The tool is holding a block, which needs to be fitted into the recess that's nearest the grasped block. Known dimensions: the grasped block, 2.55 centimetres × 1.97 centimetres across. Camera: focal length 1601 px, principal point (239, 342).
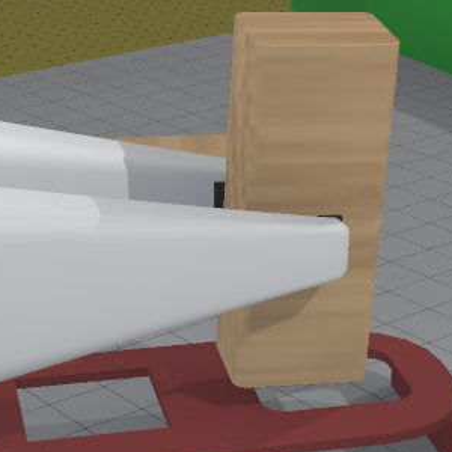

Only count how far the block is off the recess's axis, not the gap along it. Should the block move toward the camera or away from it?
away
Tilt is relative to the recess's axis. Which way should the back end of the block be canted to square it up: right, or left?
It should be canted left.
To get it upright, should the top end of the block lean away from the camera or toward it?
away
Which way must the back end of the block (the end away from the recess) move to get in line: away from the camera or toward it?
Away from the camera
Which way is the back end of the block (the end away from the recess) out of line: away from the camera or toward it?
Toward it
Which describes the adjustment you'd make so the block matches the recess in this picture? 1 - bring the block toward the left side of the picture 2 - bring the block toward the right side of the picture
2
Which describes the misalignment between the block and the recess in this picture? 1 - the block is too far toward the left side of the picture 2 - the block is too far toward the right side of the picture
1
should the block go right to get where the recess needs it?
yes
